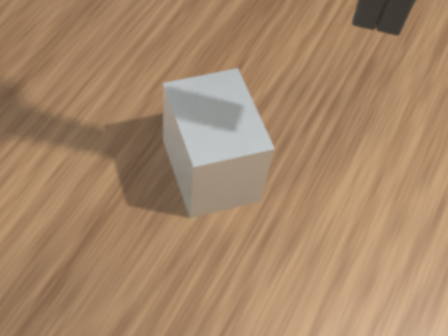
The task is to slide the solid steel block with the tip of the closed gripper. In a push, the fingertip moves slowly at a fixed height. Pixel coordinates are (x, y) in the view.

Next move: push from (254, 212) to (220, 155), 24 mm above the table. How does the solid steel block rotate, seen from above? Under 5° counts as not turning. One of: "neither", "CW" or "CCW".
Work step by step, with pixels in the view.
In the view, it goes mostly up.
The center of mass is at (213, 144).
The push's line passes through the center of mass.
Pushing up, through the center of mass, slides it with almost no turn.
Answer: neither
